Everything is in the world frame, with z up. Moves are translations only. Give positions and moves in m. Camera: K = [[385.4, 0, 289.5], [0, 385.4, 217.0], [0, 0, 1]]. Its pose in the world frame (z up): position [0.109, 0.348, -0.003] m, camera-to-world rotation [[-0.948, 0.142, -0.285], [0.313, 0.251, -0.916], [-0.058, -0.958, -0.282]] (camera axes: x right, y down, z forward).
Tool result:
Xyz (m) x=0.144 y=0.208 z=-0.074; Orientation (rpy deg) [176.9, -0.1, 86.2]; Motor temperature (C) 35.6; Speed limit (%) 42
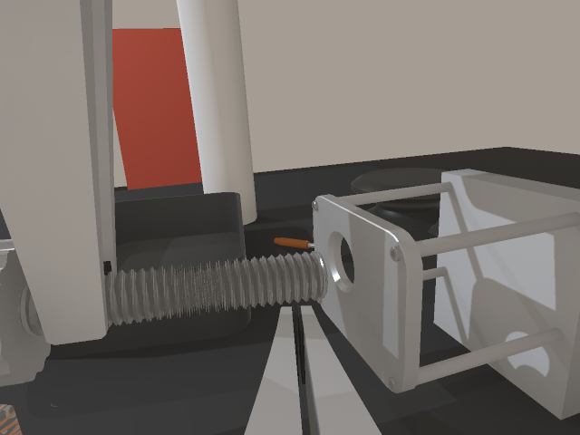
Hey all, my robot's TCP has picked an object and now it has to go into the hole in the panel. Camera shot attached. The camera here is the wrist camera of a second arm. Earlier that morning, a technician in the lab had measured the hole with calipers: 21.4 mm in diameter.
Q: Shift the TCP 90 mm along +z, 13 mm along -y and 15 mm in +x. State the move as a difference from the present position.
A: x=0.015 y=-0.013 z=0.090
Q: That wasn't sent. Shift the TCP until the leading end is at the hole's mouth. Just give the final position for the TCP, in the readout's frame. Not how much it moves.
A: x=0.135 y=0.208 z=-0.070
